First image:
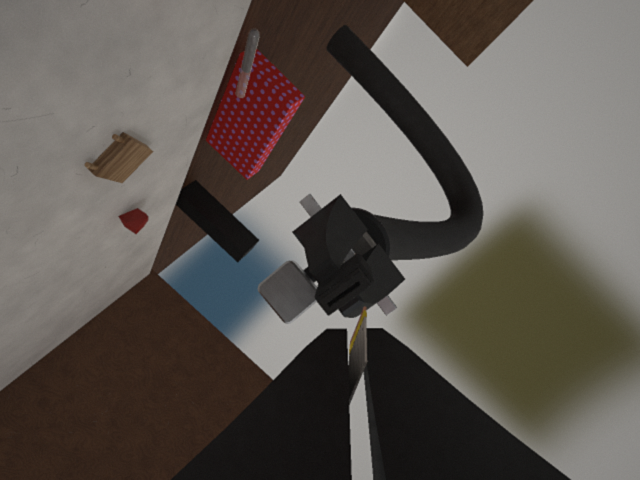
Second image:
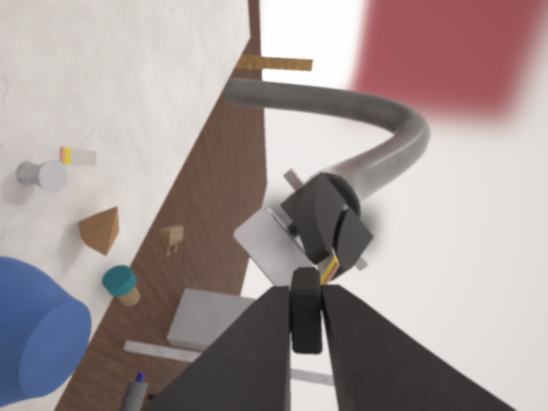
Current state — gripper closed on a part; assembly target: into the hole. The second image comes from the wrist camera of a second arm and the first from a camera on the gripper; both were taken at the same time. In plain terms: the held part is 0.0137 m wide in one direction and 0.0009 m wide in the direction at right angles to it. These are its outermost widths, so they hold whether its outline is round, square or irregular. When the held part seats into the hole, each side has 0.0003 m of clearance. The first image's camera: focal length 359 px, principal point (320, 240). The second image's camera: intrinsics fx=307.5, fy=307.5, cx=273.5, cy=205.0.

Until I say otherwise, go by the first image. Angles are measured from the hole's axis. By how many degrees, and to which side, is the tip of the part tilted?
2.2° to the right
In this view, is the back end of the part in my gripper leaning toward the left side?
Yes
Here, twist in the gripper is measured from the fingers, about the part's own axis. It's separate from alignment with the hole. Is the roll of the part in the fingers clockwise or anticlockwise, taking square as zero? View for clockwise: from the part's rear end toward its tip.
Clockwise
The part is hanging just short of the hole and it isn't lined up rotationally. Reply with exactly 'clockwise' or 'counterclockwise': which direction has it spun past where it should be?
counterclockwise
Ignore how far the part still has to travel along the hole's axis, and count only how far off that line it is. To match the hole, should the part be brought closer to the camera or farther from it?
Closer
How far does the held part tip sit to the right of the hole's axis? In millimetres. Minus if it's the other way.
5.0
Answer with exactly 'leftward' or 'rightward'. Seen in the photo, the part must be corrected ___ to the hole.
leftward
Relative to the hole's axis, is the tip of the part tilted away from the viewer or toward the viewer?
Away
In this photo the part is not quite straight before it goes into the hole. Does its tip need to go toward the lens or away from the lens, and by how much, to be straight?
Toward the lens, 2.8°
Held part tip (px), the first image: (358, 324)
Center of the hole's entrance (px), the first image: (343, 294)
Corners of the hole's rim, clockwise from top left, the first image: (327, 303), (358, 281), (360, 284), (329, 306)
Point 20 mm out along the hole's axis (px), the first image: (342, 314)
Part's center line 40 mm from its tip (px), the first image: (355, 386)
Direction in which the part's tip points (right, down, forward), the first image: [0.12, -0.13, 0.98]
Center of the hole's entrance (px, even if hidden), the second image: (307, 290)
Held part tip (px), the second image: (329, 278)
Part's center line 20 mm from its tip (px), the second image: (325, 261)
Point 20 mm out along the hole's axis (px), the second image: (309, 270)
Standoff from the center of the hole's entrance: 10.1 mm
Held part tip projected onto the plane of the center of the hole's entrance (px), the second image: (331, 289)
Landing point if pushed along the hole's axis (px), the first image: (357, 313)
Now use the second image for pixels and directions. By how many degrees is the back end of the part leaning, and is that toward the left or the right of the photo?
3.5°, toward the left.
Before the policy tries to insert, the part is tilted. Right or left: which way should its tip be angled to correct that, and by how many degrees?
Left, 3.5 degrees
